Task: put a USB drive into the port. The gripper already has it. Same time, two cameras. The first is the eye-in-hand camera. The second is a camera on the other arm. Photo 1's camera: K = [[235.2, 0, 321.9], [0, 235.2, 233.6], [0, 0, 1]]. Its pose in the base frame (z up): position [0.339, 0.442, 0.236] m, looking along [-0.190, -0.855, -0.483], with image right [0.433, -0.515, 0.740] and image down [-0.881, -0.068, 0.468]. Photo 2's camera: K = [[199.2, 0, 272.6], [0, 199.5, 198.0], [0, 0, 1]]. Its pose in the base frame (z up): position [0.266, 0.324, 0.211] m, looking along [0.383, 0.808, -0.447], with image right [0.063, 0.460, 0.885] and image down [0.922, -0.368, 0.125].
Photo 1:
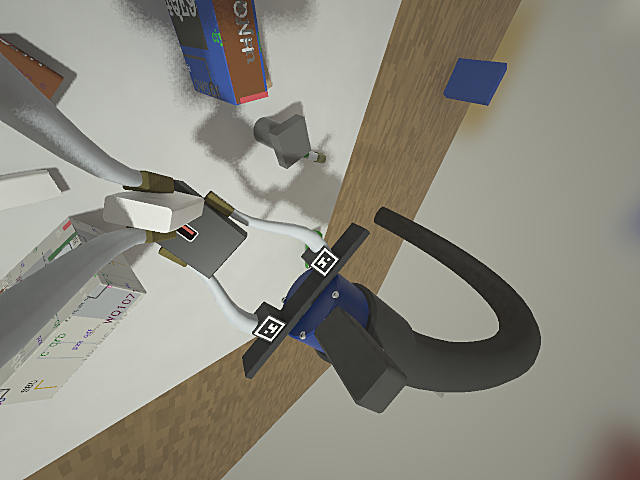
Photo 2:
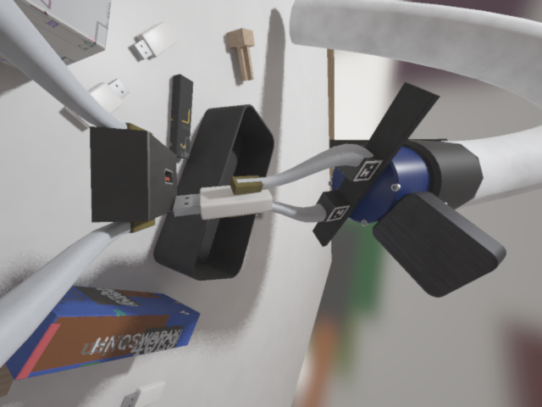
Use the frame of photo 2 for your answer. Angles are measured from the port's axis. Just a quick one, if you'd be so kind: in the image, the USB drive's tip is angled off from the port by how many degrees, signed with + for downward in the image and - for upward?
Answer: +6.0°
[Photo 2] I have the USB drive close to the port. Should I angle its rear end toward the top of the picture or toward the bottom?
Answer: Bottom
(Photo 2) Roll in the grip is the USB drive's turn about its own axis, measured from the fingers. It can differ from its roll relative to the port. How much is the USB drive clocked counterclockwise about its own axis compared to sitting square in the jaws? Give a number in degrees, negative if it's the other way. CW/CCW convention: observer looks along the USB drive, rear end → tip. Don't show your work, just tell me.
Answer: -13.8
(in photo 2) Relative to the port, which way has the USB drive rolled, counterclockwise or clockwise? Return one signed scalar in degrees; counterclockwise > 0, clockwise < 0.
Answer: +28.8
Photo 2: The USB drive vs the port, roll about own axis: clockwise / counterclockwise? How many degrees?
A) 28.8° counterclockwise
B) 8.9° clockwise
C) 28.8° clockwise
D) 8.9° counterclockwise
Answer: A
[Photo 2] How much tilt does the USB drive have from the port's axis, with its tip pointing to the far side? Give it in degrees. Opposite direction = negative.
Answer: 0.0
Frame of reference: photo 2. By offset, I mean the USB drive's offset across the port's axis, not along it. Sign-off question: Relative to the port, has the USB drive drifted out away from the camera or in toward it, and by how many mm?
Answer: Out away from the camera, 6.7 mm
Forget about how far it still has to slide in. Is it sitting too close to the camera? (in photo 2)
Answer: No
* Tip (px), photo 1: [189, 199]
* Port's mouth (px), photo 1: [182, 229]
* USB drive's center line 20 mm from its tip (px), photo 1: [173, 204]
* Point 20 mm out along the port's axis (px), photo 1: [169, 235]
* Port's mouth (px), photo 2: [168, 176]
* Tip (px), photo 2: [175, 205]
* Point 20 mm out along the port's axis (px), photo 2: [215, 178]
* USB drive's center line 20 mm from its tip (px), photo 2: [217, 201]
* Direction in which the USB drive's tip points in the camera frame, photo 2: [-0.96, 0.10, -0.26]
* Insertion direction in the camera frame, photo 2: [-0.97, 0.00, -0.26]
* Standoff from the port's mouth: 1.2 mm
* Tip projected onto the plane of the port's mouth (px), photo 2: [172, 205]
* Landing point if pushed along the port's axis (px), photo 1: [190, 199]
